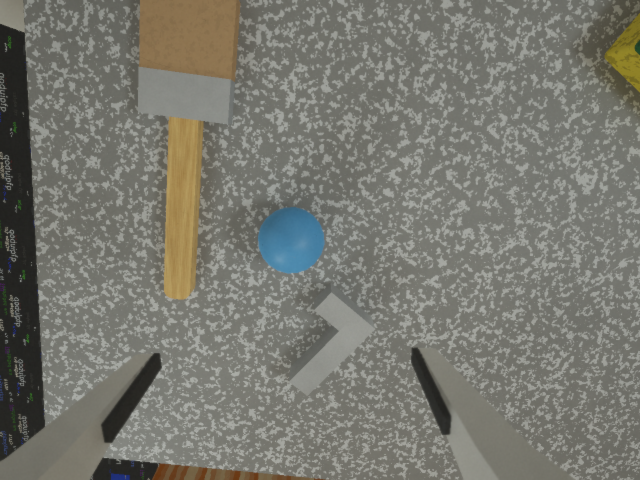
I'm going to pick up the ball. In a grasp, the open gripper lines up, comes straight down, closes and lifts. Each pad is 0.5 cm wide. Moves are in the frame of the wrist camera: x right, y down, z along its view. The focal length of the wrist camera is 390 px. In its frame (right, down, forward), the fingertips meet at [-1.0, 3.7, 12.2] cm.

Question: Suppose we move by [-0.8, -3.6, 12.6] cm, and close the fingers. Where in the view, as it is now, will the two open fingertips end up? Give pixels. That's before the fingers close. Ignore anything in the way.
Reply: [228, 242] and [351, 240]

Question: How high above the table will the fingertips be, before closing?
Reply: 2.5 cm

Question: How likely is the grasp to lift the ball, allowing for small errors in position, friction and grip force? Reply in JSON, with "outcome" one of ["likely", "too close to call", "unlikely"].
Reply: {"outcome": "likely"}

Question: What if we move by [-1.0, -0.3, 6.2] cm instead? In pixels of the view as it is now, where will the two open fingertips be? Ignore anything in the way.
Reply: [193, 313] and [359, 310]

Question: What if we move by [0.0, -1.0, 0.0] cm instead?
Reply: [160, 326] and [410, 321]
